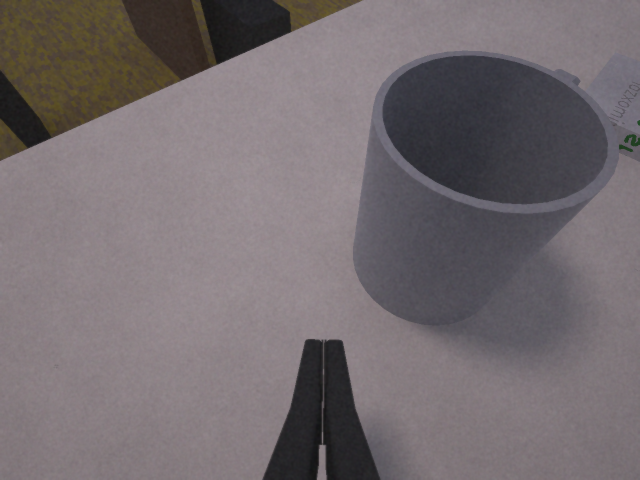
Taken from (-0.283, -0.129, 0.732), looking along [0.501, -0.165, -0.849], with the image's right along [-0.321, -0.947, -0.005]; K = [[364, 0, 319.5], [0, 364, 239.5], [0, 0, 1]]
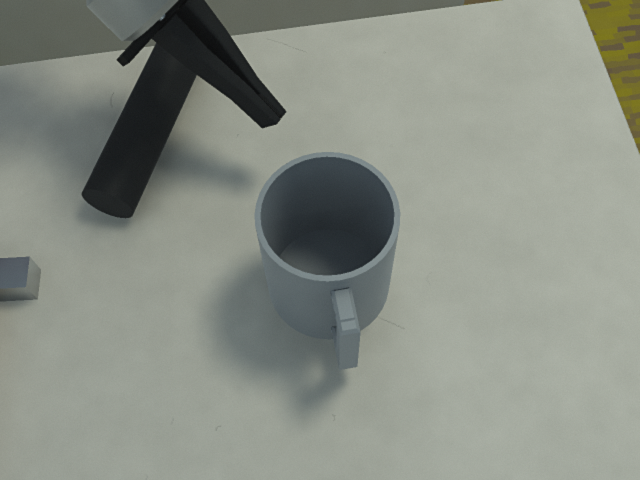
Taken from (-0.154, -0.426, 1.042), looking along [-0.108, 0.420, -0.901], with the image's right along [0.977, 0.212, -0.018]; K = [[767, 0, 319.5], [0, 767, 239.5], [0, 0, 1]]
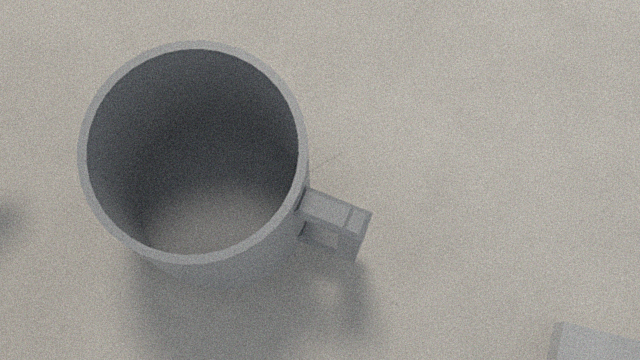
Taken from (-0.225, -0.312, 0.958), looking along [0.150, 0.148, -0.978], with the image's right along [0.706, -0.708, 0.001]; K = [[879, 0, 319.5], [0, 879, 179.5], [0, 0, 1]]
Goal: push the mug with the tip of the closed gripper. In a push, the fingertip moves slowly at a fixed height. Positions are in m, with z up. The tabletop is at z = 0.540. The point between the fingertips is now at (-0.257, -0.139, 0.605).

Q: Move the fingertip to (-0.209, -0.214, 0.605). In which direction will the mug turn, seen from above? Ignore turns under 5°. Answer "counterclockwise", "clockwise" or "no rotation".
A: no rotation

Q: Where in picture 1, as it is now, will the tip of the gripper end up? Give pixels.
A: (448, 204)

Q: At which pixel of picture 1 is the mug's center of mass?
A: (451, 207)

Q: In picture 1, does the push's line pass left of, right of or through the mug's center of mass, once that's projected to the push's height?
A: Through it

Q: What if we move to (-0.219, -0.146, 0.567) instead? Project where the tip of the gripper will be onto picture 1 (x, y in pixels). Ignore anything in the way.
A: (312, 304)

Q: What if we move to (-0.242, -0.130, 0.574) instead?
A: (292, 356)

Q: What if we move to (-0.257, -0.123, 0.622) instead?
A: (271, 371)

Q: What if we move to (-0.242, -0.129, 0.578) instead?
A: (288, 355)

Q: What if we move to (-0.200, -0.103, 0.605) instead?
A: (191, 258)

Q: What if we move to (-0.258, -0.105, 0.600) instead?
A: (229, 407)

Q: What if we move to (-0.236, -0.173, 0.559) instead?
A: (374, 323)
